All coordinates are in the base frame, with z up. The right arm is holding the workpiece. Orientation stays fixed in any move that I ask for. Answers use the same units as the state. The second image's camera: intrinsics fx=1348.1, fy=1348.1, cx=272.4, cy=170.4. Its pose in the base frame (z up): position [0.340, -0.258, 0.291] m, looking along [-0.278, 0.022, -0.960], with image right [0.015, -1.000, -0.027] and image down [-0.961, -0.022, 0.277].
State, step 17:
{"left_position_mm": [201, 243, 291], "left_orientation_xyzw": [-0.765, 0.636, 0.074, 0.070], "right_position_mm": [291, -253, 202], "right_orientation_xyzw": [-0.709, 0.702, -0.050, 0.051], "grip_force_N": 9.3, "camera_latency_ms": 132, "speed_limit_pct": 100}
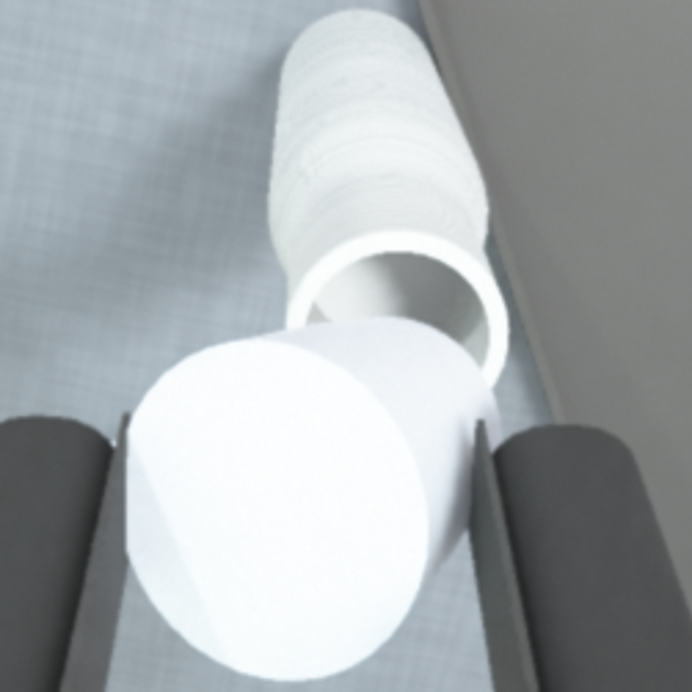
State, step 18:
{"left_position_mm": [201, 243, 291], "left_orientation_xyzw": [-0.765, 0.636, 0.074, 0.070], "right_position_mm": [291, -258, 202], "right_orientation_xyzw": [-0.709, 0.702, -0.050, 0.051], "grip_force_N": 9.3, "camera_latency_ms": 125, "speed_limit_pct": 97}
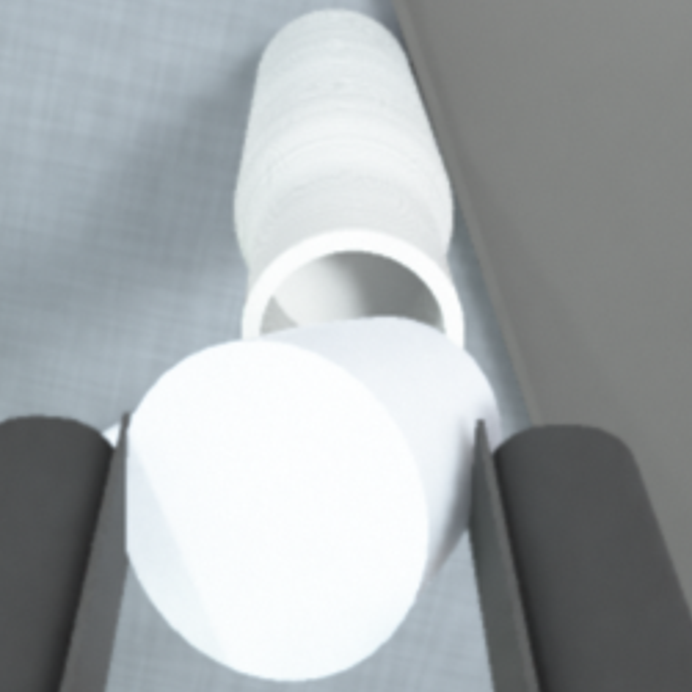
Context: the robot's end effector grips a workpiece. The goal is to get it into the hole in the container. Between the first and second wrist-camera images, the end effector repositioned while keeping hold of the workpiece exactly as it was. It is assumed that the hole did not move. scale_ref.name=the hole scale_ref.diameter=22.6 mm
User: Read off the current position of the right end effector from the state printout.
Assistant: [291, -258, 202]
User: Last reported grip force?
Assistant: 9.3 N
